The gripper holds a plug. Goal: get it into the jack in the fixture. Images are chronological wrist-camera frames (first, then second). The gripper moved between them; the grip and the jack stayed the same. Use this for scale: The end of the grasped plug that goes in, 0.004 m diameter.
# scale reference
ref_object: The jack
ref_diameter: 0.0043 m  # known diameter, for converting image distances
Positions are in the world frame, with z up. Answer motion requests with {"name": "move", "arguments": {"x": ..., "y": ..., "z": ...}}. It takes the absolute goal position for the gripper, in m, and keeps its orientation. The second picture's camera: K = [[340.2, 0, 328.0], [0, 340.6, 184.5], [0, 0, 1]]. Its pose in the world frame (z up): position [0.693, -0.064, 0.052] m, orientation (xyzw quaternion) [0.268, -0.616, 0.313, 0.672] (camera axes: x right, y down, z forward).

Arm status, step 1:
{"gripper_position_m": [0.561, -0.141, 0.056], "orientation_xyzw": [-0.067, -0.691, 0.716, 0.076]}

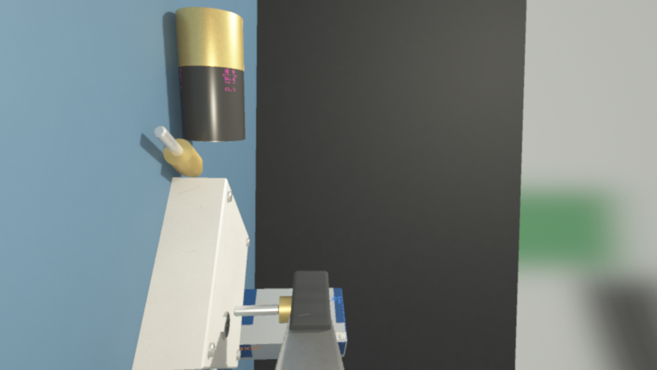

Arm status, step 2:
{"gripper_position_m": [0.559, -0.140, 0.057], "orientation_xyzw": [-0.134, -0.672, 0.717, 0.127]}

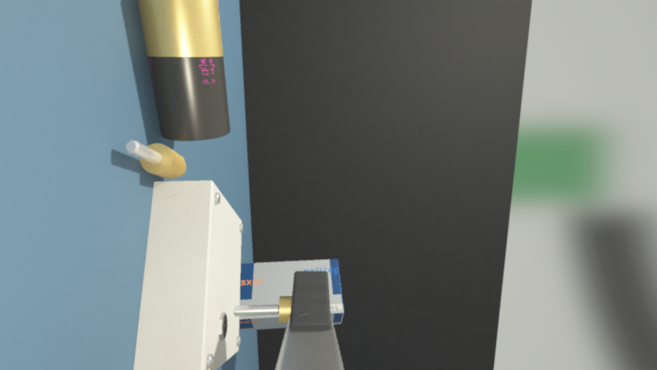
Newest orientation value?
[-0.134, -0.672, 0.717, 0.127]

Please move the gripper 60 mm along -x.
{"name": "move", "arguments": {"x": 0.499, "y": -0.140, "z": 0.057}}

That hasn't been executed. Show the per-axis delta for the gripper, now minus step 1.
[-0.002, 0.001, 0.001]

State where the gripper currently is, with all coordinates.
[0.559, -0.140, 0.057]
